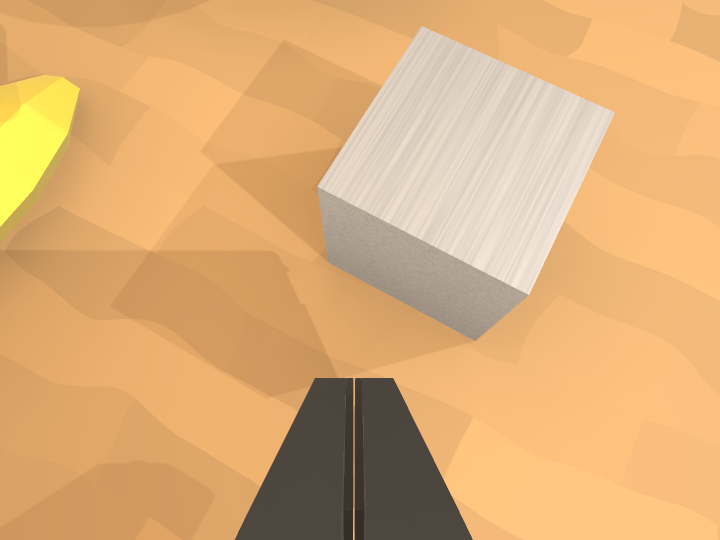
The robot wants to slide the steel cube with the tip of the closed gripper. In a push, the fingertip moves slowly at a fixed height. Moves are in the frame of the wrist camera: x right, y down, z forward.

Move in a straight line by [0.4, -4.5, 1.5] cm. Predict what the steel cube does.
It slides, and turns clockwise by about 35° (seen from above).

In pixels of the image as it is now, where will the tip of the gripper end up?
[374, 157]

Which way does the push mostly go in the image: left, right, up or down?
up

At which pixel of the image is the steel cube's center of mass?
[450, 198]

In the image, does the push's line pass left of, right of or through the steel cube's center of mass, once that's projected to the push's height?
Left of it

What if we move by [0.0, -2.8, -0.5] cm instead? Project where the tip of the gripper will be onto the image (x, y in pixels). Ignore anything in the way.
[353, 239]

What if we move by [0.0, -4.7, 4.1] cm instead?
[356, 171]
